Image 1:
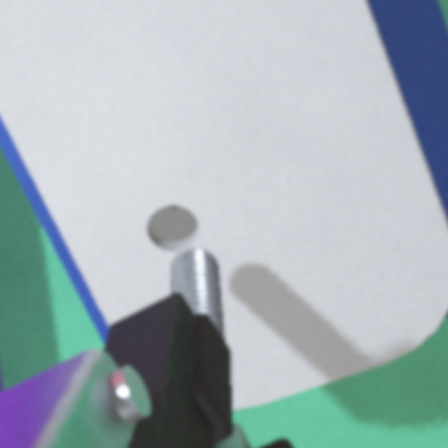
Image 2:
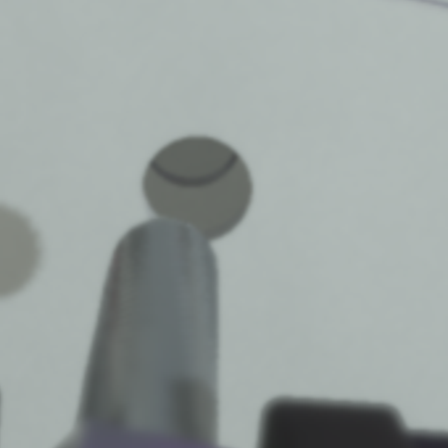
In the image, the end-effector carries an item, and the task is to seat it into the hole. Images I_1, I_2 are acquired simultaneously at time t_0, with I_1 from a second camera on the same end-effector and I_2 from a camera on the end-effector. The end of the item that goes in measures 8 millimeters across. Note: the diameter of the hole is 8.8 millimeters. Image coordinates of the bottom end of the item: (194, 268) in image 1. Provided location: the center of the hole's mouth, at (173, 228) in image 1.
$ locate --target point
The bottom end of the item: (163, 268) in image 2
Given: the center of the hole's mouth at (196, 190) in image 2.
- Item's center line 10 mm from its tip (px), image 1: (196, 304)
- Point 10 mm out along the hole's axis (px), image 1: (171, 258)
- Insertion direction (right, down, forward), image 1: [0.01, -0.36, 0.93]
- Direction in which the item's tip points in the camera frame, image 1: [-0.01, -0.39, 0.92]
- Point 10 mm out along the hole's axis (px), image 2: (200, 226)
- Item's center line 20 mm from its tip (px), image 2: (152, 369)
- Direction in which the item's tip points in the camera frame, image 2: [0.06, -0.35, 0.94]
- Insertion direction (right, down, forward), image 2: [0.02, -0.35, 0.94]
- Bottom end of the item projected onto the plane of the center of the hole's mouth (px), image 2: (162, 221)
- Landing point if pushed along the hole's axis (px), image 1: (194, 232)
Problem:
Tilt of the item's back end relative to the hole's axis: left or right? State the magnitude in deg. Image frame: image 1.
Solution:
1° right
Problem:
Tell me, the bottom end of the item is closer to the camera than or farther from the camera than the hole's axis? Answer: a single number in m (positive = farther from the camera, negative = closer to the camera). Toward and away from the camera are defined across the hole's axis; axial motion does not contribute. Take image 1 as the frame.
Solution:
0.0007
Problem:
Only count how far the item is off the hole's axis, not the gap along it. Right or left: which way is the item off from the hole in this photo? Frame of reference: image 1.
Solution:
It's off to the right.
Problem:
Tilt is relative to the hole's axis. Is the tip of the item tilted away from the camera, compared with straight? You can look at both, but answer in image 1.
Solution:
No
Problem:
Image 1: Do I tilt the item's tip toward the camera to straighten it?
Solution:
No.
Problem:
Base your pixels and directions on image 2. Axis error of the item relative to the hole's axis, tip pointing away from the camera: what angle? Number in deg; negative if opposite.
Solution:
0
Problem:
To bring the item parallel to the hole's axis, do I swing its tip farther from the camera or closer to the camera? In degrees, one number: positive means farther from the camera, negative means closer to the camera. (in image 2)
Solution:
0
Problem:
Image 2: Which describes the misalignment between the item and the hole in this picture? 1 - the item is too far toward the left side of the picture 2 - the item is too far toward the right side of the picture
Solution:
1
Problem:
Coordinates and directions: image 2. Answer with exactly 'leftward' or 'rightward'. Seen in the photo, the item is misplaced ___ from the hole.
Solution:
leftward
